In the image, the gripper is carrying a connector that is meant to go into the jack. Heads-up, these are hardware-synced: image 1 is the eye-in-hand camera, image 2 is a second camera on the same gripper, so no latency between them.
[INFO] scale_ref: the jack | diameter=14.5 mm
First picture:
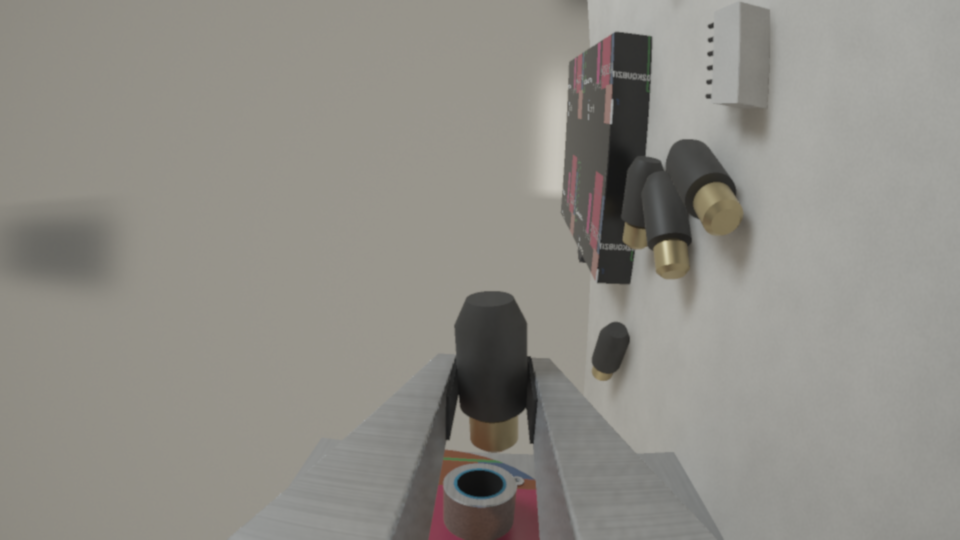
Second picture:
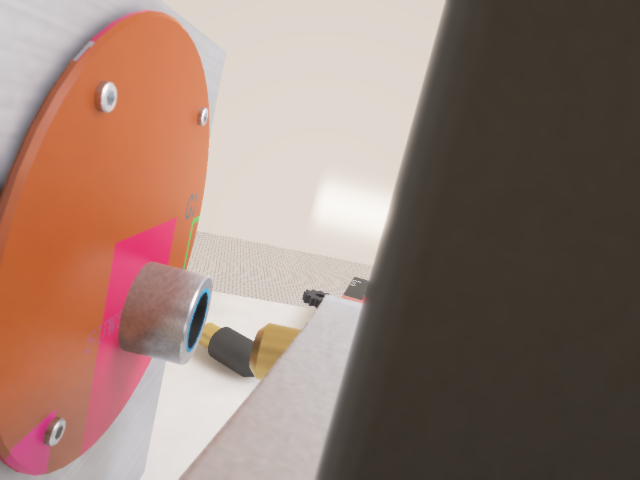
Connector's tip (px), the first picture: [494, 442]
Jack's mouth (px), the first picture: [480, 483]
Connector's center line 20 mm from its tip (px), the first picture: [492, 384]
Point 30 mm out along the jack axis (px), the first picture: [483, 399]
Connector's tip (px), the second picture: [255, 348]
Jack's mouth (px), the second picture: [198, 320]
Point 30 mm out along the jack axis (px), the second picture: [314, 349]
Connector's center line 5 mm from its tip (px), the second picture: [274, 353]
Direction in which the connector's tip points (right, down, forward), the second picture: [-0.98, -0.19, 0.09]
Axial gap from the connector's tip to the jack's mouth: 15.6 mm
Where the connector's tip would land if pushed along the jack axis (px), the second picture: [195, 333]
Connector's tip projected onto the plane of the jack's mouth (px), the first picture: [492, 484]
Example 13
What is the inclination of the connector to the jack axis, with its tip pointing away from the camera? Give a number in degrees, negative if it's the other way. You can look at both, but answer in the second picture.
5.7
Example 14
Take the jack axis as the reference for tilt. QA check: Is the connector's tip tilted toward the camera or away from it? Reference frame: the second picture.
The tip is tilted 5.7° away from the camera.
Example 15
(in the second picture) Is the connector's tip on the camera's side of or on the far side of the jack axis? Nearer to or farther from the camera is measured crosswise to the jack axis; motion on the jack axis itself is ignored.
Far side
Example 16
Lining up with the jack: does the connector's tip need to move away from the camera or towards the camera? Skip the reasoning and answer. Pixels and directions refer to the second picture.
Towards
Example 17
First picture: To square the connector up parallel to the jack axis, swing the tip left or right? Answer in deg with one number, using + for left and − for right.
3.9
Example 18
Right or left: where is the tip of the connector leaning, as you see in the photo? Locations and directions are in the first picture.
right
